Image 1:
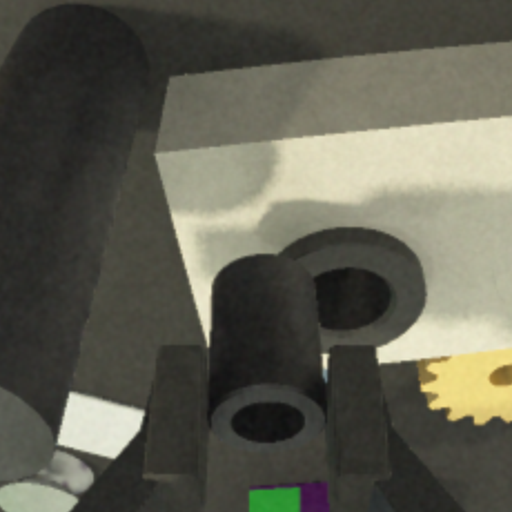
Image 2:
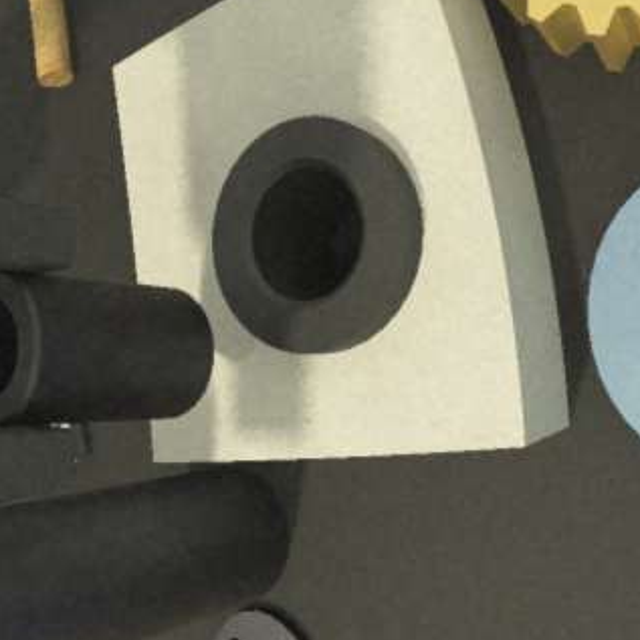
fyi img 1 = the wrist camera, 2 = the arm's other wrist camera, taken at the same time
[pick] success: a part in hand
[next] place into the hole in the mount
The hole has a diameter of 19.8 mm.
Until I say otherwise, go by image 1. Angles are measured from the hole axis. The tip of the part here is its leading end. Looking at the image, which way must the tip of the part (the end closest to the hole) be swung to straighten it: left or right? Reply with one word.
right
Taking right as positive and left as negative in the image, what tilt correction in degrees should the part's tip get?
2°
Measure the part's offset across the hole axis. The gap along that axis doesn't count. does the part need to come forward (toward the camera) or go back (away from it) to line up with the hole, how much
back, 17.5 mm
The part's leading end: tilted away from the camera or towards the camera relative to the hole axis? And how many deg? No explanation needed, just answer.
0°
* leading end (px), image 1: (263, 291)
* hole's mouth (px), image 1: (345, 304)
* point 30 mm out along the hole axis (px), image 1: (356, 421)
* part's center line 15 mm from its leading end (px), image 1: (265, 353)
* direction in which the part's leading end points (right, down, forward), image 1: [-0.03, -0.61, 0.79]
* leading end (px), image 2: (165, 353)
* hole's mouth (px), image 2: (299, 232)
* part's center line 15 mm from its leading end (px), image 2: (85, 350)
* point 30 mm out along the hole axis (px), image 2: (152, 202)
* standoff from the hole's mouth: 11.7 mm
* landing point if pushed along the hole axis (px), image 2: (216, 352)
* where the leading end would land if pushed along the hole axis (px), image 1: (263, 248)
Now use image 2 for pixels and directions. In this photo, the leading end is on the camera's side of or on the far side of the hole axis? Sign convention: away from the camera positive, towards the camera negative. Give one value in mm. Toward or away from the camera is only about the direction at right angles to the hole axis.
+14.2
